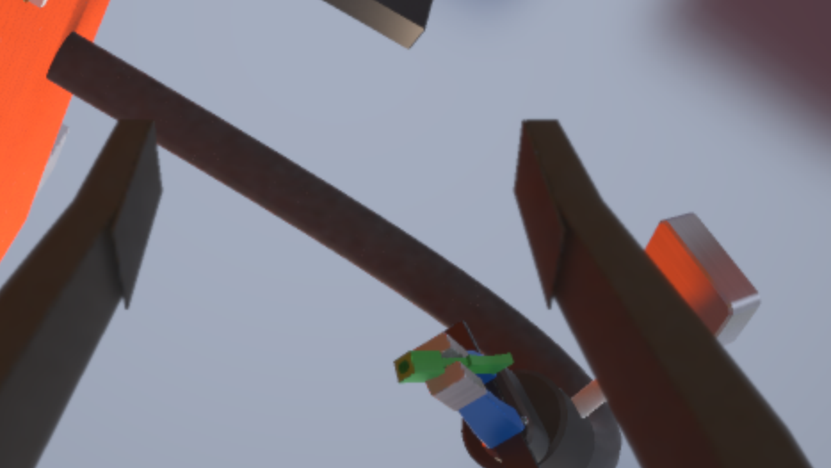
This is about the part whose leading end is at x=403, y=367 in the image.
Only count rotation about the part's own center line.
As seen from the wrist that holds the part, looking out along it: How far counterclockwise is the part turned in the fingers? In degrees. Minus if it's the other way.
15

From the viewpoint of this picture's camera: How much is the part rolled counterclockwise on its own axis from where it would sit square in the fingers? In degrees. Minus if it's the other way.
-15

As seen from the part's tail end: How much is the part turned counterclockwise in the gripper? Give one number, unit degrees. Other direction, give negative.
15
